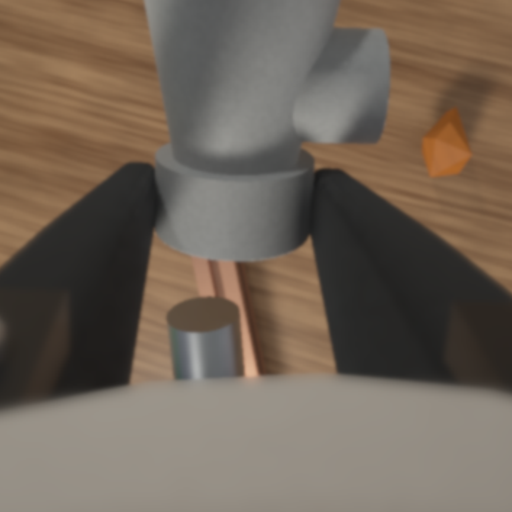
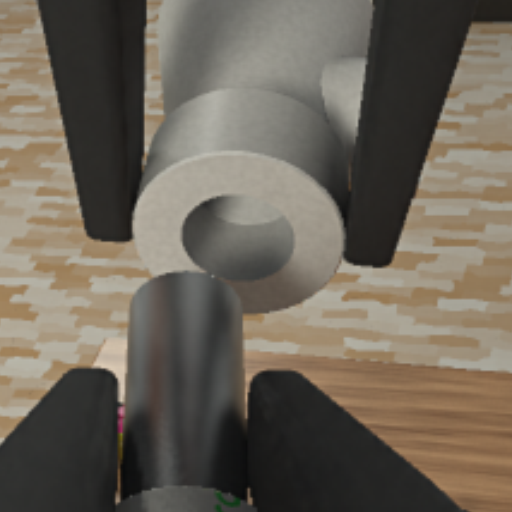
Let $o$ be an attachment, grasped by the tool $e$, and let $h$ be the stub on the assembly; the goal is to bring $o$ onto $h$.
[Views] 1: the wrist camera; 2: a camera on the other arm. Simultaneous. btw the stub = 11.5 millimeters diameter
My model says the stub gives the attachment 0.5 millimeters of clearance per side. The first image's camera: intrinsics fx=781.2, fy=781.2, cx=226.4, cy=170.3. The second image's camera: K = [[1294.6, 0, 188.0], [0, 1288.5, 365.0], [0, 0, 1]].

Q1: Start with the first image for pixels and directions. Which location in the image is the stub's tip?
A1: (203, 313)
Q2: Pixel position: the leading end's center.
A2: (232, 229)
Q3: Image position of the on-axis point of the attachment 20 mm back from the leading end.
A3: (237, 100)
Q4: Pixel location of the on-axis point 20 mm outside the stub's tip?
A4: (190, 192)
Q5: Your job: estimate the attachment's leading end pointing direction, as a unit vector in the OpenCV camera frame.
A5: [-0.03, 0.95, 0.31]
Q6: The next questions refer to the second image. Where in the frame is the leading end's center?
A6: (237, 239)
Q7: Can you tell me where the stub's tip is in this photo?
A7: (185, 312)
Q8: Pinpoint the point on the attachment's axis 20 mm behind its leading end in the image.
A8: (253, 131)
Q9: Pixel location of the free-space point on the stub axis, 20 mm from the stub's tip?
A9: (186, 187)
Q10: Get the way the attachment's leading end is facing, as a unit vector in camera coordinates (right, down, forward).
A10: [-0.12, 0.72, -0.69]
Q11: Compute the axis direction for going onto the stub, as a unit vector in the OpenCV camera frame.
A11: [-0.01, 0.73, -0.68]
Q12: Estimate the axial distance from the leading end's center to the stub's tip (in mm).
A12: 13.0
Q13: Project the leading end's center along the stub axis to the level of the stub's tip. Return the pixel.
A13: (240, 323)
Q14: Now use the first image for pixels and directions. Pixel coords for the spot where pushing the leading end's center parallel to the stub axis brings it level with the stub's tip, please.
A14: (238, 306)
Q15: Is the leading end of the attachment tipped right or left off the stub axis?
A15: left
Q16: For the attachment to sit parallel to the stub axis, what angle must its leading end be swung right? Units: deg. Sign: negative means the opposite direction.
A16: 7
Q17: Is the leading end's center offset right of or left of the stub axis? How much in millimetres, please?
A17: 5.7 mm right
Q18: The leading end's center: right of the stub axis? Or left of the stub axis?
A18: right
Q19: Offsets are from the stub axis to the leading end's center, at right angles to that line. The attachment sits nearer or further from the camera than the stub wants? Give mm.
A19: Further, 1.2 mm.
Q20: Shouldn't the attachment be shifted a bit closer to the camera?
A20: Yes
